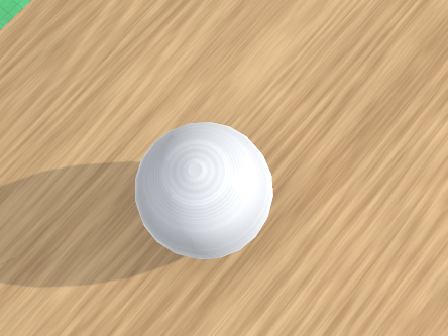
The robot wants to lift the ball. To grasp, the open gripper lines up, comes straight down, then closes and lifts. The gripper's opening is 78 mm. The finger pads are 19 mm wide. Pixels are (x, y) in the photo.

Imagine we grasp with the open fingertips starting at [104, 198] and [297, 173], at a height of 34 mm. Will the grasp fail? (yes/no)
no
